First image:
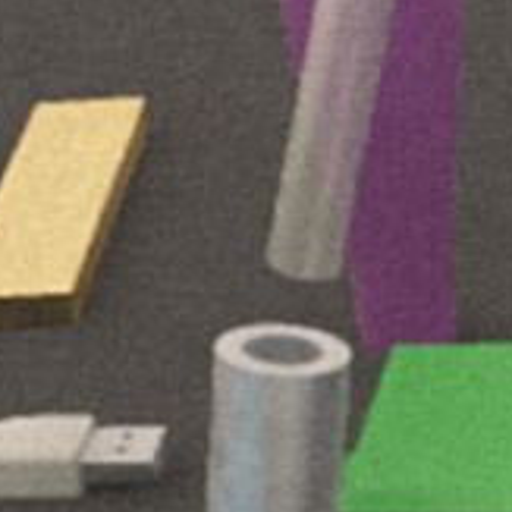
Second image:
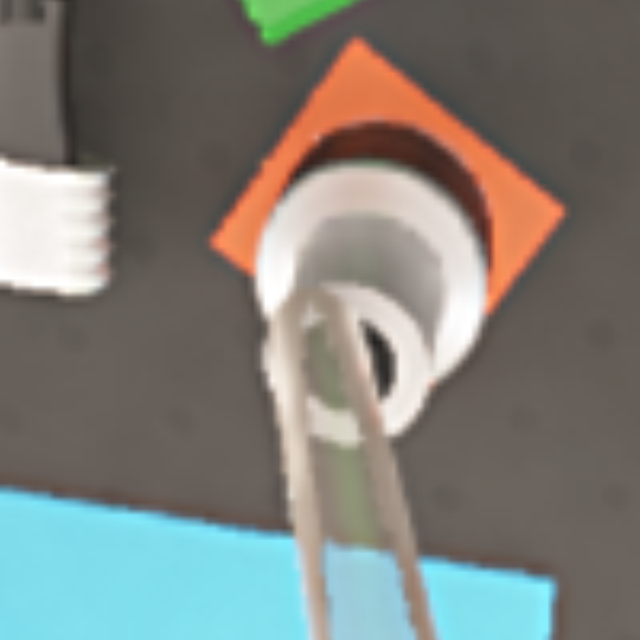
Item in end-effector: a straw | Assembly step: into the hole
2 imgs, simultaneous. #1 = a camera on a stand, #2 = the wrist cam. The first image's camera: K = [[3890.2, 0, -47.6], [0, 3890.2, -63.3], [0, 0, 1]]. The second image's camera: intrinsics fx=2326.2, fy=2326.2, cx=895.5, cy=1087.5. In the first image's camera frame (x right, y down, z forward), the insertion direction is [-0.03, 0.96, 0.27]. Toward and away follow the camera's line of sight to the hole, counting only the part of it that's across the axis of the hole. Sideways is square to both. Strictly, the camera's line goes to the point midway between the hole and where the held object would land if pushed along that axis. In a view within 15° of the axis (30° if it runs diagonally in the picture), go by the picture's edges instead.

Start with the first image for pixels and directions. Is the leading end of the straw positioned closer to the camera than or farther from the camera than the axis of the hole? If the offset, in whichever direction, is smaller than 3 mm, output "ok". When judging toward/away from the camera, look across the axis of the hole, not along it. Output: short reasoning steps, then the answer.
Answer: The first image: leading end at (303, 263), hole at (282, 349)
The second image: leading end at (314, 333), hole at (347, 365)
Let g be the gap along the axis, d the offset away from the first image's camera, and s the offset to the right in the first image
s ≈ 2.0 mm
In the first image it looks 11.3 mm out along the axis: 0.93 g + 0.37 d = 11.3
In the second image it looks -4.0 mm across the axis (right is positive): -0.84 d + 0.55 s = -4.0
Solving: g = 9.7 mm, d = 6.1 mm
=> Farther
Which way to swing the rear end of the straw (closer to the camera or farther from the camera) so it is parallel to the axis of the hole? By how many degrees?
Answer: 5° farther
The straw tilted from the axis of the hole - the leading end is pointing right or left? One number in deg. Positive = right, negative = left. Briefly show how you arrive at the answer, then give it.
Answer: Leading end at (303, 263)
30 mm back along its center line: (344, 54)
If it were straight, that would be at (316, 44)
The difference has a component of 28.5 px right
At about 7.85 px/mm, that's 28.5 / 7.85 = 3.6 mm
Its rear end leans asin(3.6 / 30) = 7° that way, so its leading end points left
=> -7
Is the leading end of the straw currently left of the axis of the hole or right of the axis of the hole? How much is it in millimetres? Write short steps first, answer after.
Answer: Leading end at (303, 263), hole at (282, 349)
Gap along the axis ≈ 9.8 mm
Pushed straight in, it lands at (298, 333)
Its miss has a component of 15.0 px right
Scale that way ≈ 7.7 px/mm
Offset = 15.0 / 7.7 = 1.9 mm
=> 1.9 mm right
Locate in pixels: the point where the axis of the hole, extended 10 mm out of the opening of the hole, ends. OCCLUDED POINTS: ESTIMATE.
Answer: (287, 277)
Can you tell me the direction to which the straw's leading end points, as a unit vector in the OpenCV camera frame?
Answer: [-0.14, 0.92, 0.36]
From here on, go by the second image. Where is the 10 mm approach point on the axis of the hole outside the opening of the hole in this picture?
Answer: (339, 392)
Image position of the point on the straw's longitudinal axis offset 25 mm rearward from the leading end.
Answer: (328, 405)
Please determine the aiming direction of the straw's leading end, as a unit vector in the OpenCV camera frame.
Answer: [-0.25, -0.53, 0.81]
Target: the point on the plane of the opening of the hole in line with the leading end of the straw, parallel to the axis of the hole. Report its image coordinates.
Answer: (323, 308)
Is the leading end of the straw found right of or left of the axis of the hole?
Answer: Left
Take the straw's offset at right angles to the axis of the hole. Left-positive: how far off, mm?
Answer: 4.2 mm
